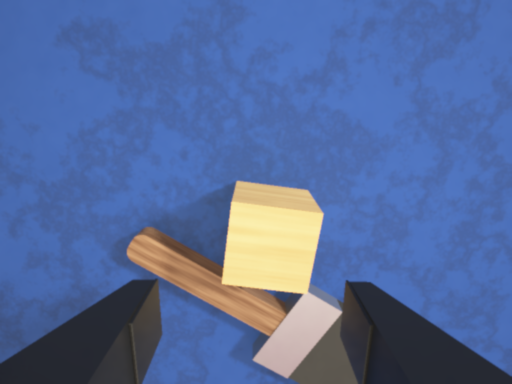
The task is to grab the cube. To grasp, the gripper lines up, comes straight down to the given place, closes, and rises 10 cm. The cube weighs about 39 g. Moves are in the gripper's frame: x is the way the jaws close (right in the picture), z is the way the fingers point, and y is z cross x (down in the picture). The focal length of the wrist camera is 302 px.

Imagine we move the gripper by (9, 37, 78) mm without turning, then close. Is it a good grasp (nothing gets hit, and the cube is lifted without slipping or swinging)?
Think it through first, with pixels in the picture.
Open fingertips: (223, 277) and (313, 278)
Their height above the table: 15 mm
Way in: clear.
The fingers overlap it by 25 mm from their tips.
They meet a corner or a slope.
That's too steep for friction to hold.
Answer: No

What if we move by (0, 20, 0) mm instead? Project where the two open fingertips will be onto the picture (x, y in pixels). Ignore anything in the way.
(165, 365) and (336, 366)

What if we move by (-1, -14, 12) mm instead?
(165, 240) and (332, 242)

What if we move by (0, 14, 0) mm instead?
(163, 348) and (338, 349)

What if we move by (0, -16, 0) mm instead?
(156, 254) and (347, 256)

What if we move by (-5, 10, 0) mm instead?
(144, 337) and (321, 338)

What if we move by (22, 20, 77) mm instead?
(246, 250) and (339, 251)
